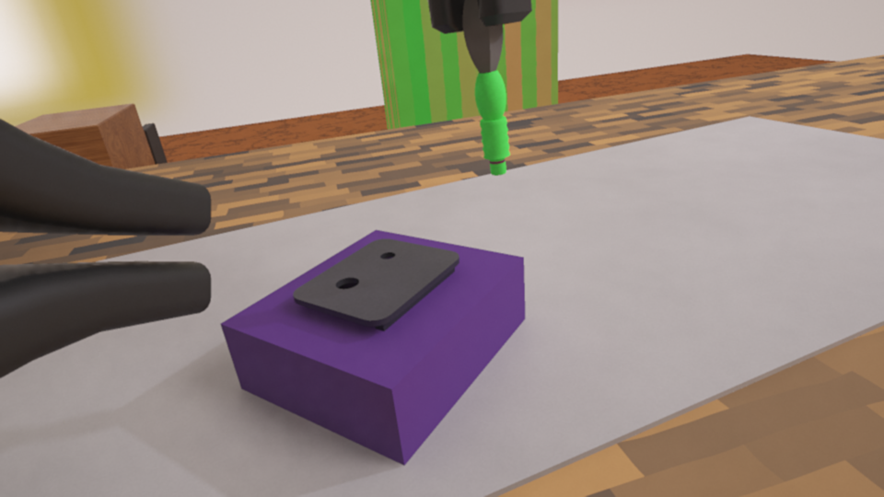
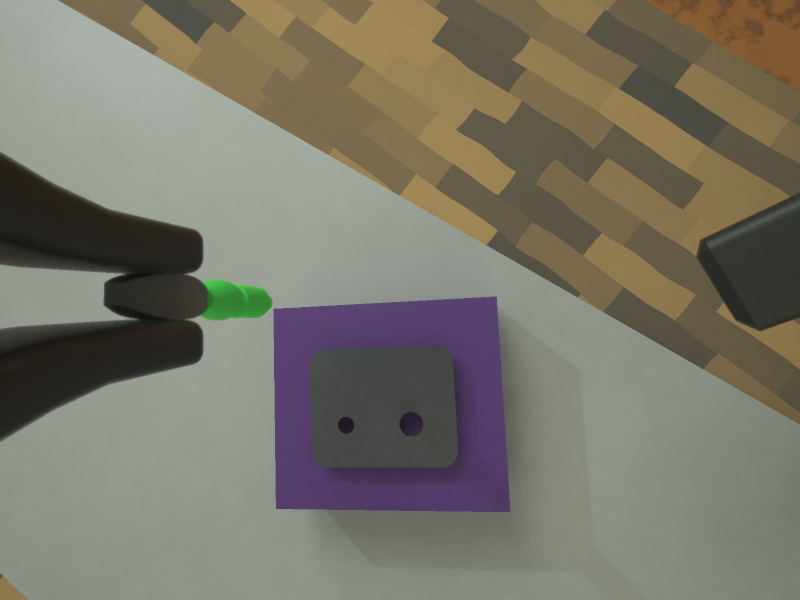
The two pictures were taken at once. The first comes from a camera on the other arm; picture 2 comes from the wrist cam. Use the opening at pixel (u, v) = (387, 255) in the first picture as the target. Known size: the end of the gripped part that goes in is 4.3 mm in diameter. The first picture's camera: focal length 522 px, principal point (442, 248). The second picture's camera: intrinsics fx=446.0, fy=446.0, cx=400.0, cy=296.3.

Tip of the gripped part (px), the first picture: (498, 173)
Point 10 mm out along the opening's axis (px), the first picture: (383, 226)
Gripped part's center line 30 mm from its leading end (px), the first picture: (486, 60)
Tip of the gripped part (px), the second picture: (264, 302)
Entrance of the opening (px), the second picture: (346, 425)
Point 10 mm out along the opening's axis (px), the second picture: (336, 432)
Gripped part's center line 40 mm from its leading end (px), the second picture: (154, 296)
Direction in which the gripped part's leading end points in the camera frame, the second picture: [0.13, 0.04, 0.99]
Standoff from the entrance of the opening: 26.7 mm
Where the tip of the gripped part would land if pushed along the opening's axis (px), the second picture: (304, 309)
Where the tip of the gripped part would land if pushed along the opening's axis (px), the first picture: (502, 258)

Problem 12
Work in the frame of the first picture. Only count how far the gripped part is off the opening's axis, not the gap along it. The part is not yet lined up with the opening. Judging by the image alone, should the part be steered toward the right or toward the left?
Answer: Toward the left

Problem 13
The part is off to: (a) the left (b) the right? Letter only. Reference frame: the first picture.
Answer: b

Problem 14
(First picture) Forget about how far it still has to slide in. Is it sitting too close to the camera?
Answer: Yes

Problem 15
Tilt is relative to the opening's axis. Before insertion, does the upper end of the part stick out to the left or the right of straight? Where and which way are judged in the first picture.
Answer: left

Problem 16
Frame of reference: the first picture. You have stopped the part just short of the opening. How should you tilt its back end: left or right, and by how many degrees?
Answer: Right, 3°

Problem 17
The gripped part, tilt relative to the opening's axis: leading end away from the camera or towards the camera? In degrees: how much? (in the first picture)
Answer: Towards, 1°
